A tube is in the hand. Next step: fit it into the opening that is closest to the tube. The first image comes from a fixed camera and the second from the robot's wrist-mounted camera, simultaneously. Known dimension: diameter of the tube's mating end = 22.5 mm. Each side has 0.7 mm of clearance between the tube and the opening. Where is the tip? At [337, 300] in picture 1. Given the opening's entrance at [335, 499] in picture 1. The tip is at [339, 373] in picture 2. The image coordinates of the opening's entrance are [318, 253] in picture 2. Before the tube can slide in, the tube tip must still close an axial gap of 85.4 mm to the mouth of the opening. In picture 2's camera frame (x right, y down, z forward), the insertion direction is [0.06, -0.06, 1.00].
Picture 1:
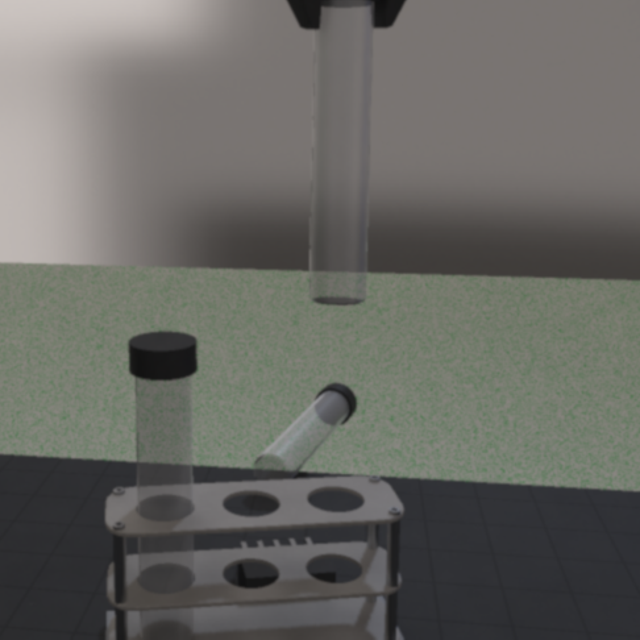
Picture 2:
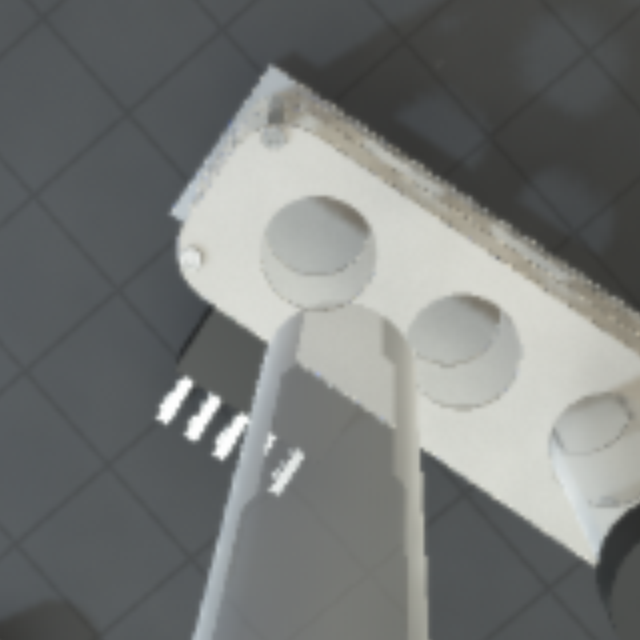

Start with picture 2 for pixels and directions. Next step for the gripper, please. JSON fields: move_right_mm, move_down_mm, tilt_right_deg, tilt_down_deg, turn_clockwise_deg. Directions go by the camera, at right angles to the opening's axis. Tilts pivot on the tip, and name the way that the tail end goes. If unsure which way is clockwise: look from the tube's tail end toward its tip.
{"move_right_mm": -2.2, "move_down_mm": 0.5, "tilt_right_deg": 3, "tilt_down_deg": -3, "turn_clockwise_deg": 0}
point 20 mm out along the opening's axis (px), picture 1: [336, 453]
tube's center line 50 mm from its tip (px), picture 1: [340, 174]
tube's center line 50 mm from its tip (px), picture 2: [324, 520]
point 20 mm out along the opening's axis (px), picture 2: [319, 276]
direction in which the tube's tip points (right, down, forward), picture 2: [0.12, -0.11, 0.99]
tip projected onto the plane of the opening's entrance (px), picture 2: [329, 251]
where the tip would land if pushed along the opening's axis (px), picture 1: [332, 501]
